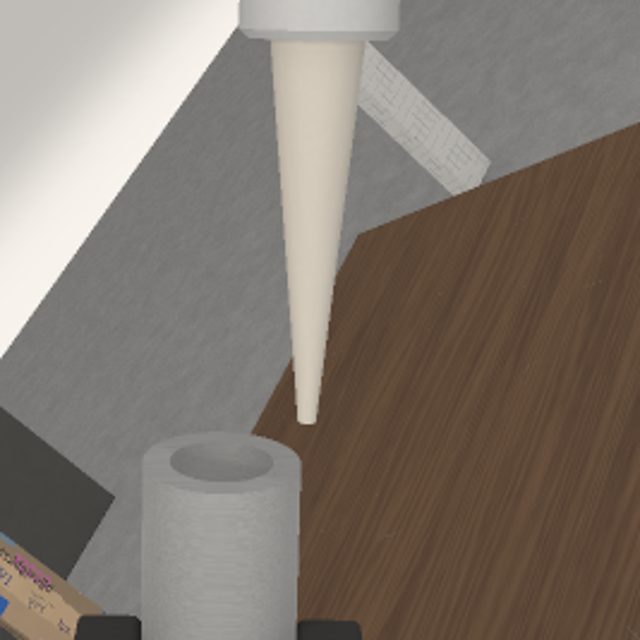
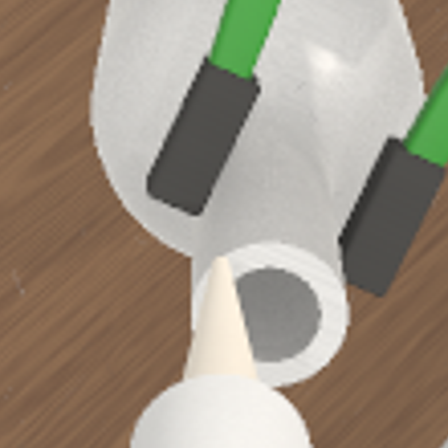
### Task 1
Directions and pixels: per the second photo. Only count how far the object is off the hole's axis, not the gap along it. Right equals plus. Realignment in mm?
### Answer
5.8 mm
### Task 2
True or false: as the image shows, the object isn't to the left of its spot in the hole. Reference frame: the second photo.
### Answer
False
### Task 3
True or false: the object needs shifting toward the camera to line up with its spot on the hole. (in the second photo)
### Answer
False
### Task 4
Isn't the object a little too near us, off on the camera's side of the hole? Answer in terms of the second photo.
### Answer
Yes
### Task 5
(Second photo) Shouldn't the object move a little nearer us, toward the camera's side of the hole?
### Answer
No
